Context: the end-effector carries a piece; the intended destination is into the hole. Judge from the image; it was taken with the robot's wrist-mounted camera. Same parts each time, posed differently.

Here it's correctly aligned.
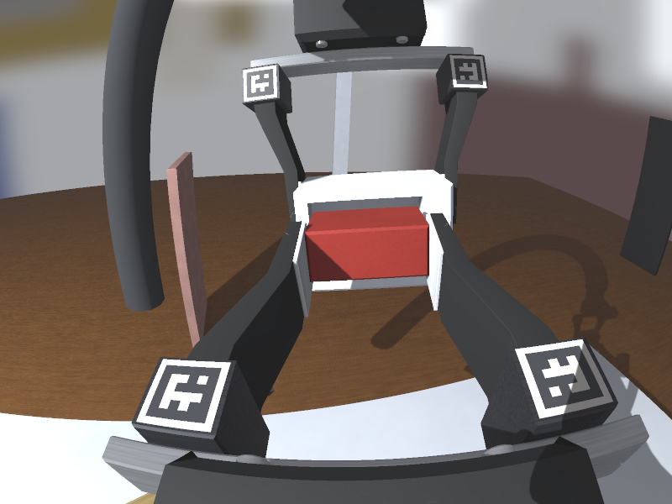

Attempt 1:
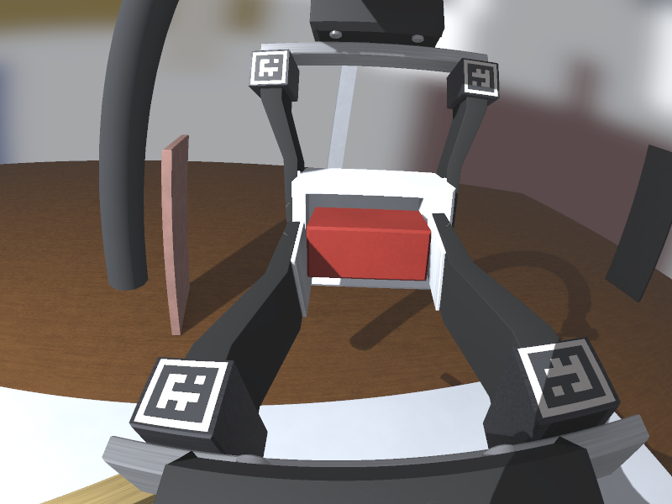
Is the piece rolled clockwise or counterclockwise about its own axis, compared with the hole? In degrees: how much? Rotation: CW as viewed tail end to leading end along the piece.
0.0°
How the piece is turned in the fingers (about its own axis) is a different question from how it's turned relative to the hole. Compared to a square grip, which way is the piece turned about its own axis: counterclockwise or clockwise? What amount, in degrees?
Clockwise, 5.7°
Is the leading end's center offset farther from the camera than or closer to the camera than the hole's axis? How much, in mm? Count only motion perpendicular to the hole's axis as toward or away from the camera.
Farther, 2 mm
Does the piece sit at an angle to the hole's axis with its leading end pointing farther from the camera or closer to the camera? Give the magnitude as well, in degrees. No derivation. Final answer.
0.0°
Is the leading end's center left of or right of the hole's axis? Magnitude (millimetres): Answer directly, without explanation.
Right, 1 mm
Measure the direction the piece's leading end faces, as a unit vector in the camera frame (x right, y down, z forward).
[0.06, -0.35, 0.94]
